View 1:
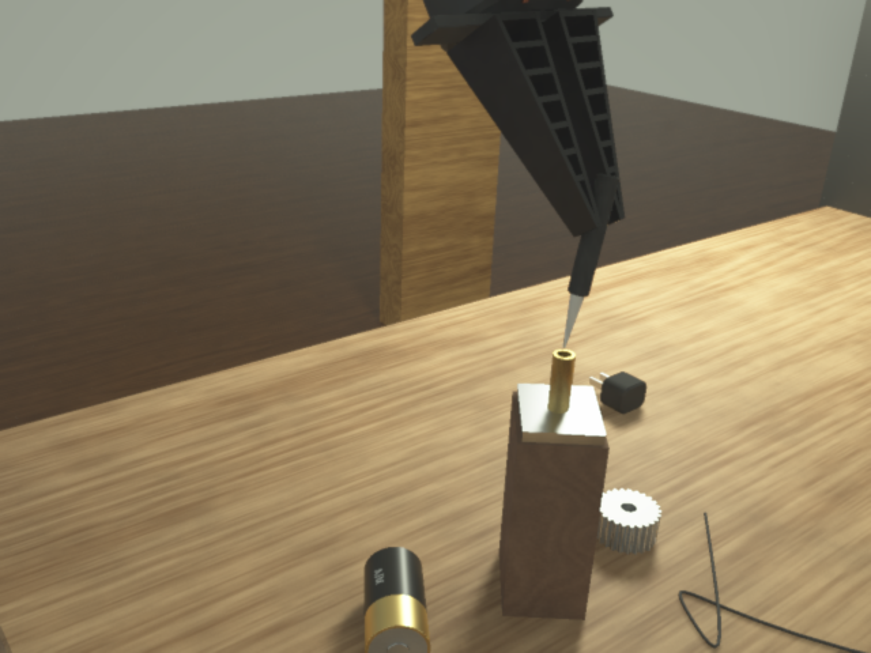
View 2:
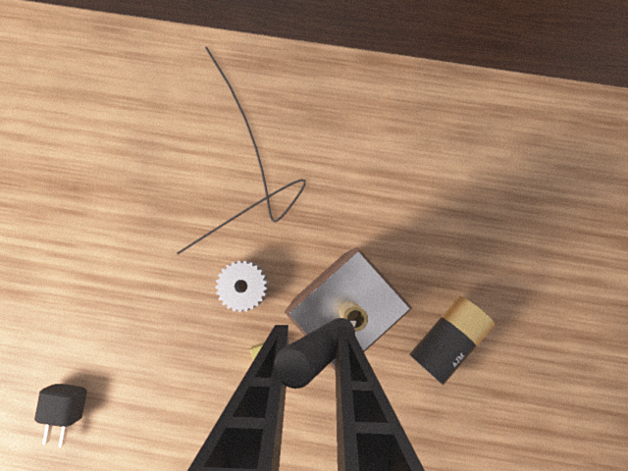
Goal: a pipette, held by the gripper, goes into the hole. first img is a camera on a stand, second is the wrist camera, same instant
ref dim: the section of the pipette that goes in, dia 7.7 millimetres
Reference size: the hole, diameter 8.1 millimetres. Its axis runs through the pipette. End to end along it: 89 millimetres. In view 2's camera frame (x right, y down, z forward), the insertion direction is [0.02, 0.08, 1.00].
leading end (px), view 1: (563,347)
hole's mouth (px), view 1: (564,354)
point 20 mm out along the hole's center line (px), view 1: (568,318)
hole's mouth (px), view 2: (355,318)
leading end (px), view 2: (354,322)
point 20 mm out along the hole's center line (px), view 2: (360,324)
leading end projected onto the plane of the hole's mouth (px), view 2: (353,321)
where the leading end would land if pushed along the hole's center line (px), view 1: (563,352)
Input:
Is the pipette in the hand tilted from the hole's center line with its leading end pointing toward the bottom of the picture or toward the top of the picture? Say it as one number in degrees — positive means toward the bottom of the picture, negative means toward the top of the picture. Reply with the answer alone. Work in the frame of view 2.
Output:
-1
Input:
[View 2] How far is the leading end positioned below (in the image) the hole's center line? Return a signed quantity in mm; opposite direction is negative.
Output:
1
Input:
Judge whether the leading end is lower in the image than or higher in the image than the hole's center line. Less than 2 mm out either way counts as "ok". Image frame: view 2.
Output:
ok
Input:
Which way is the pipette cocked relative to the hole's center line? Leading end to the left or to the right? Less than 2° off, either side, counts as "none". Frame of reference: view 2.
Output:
right
